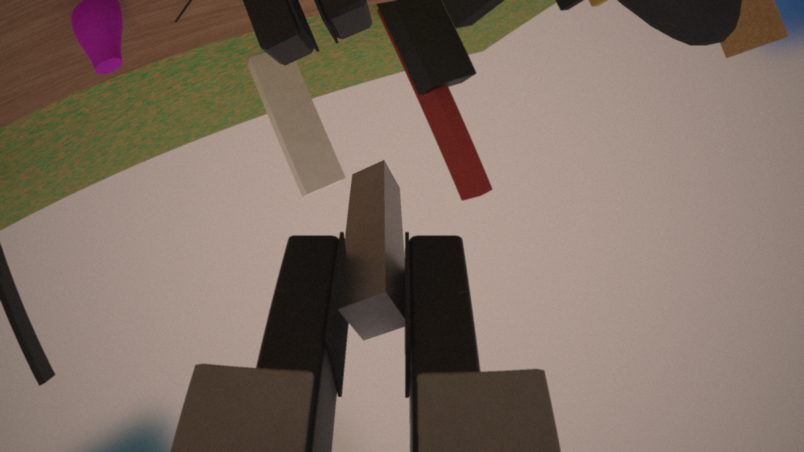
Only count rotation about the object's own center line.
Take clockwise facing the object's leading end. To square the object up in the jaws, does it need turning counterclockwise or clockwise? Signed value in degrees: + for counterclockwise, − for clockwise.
25
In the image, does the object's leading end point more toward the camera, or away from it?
Away
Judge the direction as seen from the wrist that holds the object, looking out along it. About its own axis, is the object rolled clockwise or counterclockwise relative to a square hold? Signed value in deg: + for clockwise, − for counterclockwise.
-25
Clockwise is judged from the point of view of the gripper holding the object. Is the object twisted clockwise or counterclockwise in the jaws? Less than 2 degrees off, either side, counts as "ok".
Counterclockwise
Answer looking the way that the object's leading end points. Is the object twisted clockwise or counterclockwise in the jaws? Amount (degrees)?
Counterclockwise, 25 degrees
